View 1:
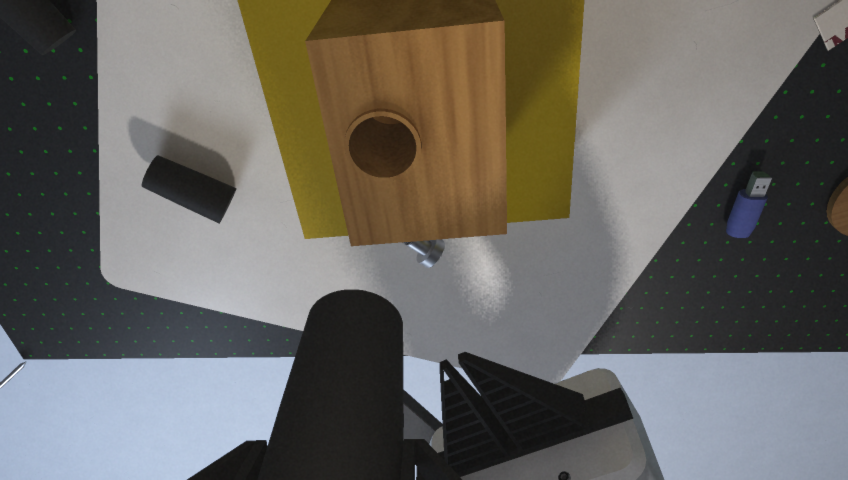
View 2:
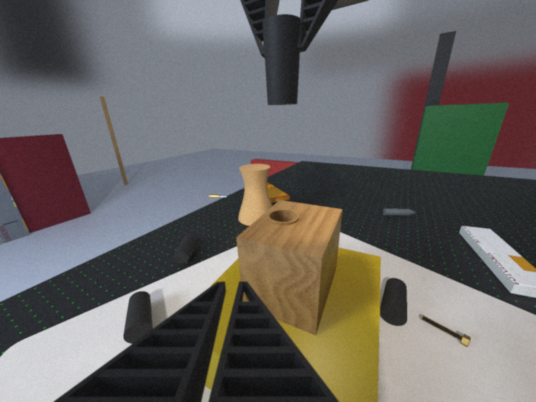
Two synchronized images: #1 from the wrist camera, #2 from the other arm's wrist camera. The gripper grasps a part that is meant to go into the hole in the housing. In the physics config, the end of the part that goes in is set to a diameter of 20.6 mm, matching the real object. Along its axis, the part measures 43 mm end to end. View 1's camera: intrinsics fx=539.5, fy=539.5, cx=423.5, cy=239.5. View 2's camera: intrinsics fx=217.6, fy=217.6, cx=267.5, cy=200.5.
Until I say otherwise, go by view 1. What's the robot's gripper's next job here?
It's lined up and straight, so guide it straight in.
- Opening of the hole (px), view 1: x=382, y=148
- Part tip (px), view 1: x=355, y=325
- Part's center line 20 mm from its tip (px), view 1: x=342, y=410
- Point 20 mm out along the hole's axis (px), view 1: x=378, y=179
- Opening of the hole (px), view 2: x=283, y=215
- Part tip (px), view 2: x=282, y=104
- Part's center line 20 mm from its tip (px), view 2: x=282, y=68
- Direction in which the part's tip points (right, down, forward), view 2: [0.03, 0.93, 0.37]
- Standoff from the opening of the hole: 78.3 mm
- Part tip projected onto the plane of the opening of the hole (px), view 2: x=282, y=215
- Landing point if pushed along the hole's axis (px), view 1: x=382, y=148
